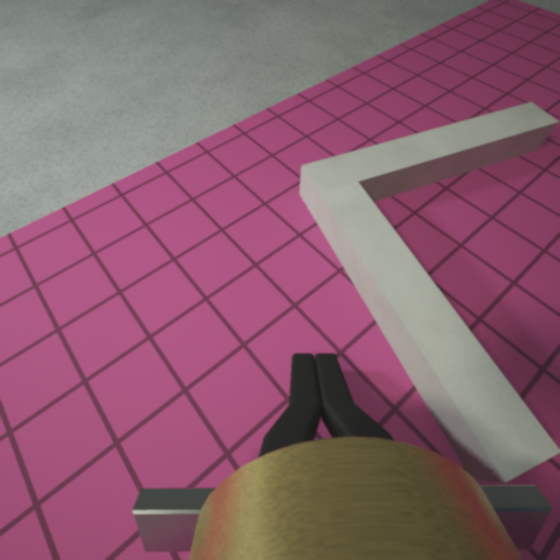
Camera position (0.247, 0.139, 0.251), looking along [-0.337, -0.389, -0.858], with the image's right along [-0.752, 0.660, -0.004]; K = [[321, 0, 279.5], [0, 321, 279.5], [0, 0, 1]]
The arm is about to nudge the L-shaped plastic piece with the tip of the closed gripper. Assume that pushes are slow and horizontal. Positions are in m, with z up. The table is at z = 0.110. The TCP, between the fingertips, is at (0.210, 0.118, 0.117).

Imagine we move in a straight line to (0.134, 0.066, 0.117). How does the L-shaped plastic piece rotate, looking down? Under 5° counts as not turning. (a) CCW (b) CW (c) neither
b
